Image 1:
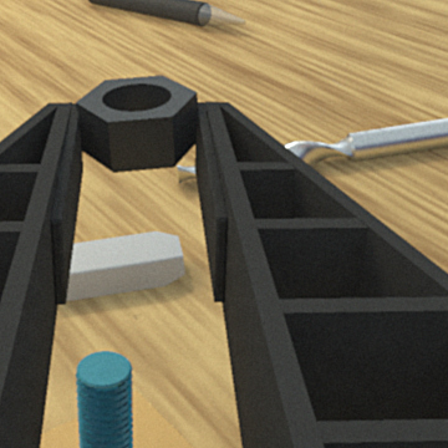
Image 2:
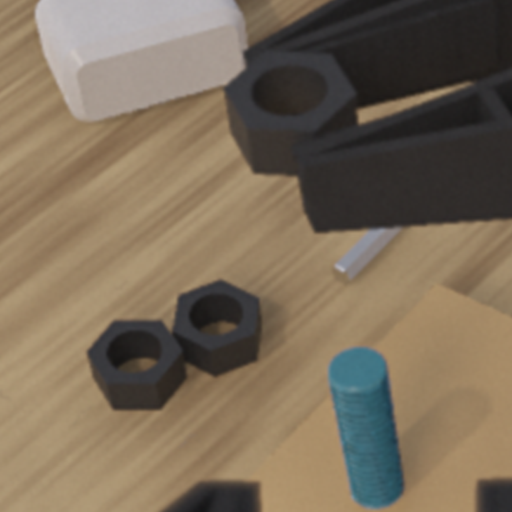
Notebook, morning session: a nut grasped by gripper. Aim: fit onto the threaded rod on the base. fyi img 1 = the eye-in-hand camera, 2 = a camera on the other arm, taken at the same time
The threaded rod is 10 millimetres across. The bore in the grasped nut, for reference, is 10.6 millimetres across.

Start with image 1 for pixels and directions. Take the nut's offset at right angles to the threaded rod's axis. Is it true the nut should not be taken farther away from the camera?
Yes
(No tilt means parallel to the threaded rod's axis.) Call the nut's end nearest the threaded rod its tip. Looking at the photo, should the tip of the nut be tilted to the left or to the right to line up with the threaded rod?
To the left.
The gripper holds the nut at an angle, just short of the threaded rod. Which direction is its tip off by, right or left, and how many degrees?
Right, 4 degrees
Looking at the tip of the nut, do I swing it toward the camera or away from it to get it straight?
Toward
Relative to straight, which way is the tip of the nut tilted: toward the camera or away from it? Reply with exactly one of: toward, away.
away
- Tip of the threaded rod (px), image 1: (103, 367)
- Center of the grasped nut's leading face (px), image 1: (140, 147)
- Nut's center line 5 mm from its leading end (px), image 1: (138, 118)
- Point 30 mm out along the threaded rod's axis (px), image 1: (99, 216)
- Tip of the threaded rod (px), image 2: (357, 367)
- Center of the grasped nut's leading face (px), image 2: (295, 138)
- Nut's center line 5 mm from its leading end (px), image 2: (291, 110)
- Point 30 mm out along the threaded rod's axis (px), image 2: (332, 224)
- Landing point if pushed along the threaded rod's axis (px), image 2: (332, 343)
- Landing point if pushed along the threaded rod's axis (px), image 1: (141, 360)
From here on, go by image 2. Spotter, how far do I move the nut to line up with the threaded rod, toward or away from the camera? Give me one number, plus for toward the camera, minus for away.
+6.1 mm
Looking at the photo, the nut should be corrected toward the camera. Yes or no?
Yes
